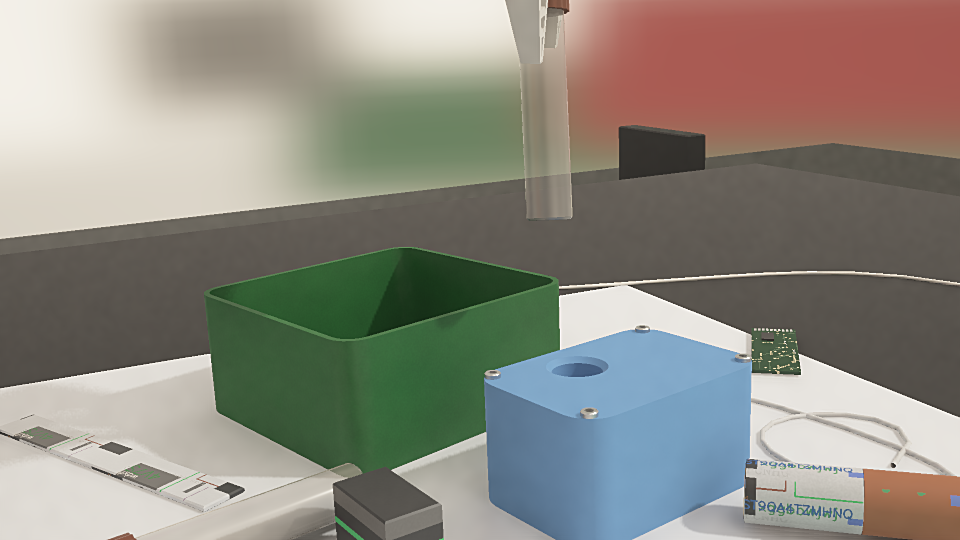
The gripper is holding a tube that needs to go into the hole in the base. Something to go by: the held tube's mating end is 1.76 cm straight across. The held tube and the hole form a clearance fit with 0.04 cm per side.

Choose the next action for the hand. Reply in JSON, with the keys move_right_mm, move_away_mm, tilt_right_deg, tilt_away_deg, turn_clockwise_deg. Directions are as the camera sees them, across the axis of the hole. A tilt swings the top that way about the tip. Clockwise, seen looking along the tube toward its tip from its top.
{"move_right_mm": 8.9, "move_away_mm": -36.8, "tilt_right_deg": 1, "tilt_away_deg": -10, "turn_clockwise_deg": 0}
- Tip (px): (549, 219)
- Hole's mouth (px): (577, 366)
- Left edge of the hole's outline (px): (551, 366)
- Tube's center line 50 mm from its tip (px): (543, 88)
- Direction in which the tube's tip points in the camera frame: [0.05, 1.00, 0.06]
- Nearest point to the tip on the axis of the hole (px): (574, 239)
